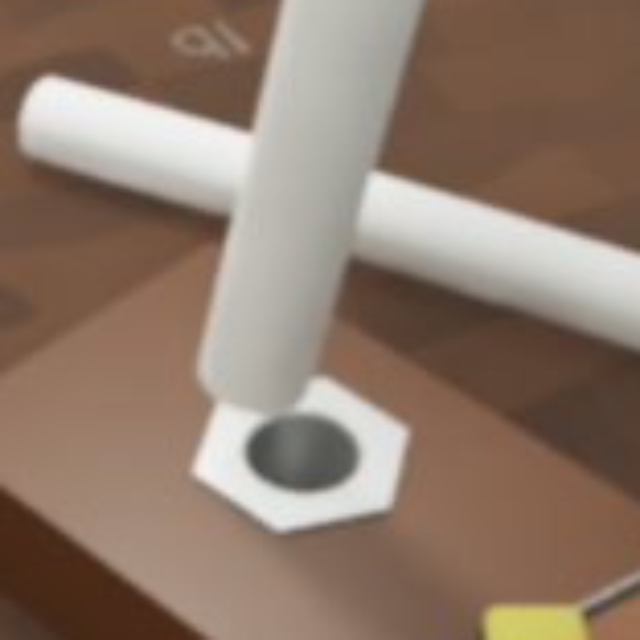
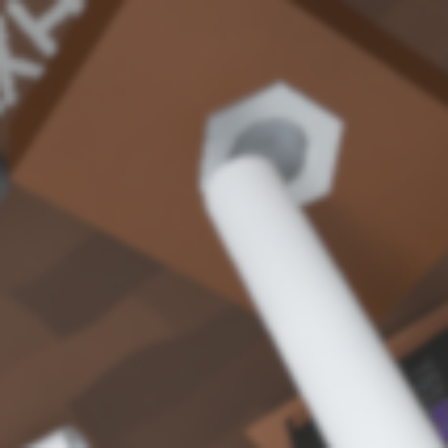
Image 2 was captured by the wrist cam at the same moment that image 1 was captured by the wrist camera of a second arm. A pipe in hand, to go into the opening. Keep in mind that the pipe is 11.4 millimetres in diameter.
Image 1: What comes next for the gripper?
Tilt the pipe's tail end 9° left, pivoting on its tip. Move the pipe 5.4 mm right and 0.5 mm closer to the camera. Then slide it straight in.
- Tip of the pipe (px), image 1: (254, 375)
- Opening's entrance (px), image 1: (302, 450)
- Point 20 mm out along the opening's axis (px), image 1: (312, 305)
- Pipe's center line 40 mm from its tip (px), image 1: (338, 55)
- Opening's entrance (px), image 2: (269, 157)
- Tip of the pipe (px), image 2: (243, 191)
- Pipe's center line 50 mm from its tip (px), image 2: (358, 398)
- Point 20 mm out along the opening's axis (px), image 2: (289, 226)
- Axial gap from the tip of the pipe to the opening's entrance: 9.8 mm
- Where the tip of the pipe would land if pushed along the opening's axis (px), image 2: (234, 158)
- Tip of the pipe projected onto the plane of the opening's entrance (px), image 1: (251, 444)

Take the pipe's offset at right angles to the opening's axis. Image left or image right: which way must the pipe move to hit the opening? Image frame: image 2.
Image right
